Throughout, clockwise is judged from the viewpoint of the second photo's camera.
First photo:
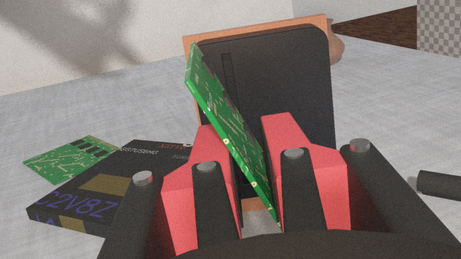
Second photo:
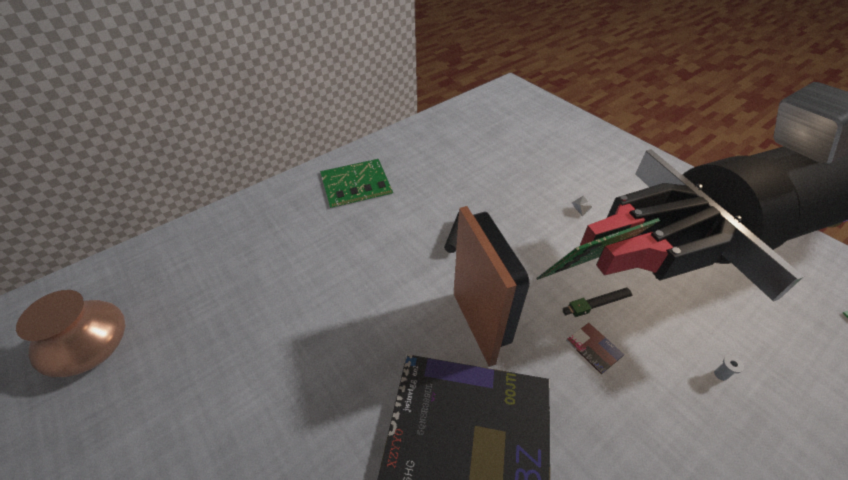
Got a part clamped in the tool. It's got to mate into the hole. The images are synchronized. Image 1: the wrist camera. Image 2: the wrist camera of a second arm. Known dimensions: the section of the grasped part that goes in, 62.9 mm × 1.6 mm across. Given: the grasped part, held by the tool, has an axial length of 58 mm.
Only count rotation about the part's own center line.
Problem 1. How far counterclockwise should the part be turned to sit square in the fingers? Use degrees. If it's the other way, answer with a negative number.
22
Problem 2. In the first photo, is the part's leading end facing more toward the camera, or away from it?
away
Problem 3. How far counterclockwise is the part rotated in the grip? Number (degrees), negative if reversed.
-22
